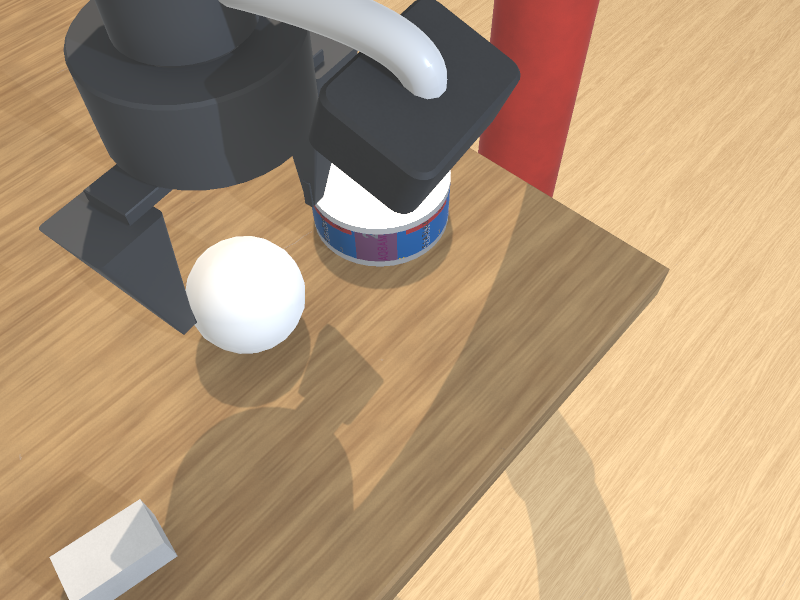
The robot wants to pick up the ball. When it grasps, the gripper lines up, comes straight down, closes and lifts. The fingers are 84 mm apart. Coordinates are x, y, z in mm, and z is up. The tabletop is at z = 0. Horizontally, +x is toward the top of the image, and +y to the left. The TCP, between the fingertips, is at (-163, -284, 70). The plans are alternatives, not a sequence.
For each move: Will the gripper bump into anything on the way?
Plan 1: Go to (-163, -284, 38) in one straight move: No
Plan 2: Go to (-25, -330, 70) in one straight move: No
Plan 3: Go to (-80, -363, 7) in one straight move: Yes
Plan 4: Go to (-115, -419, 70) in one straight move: No
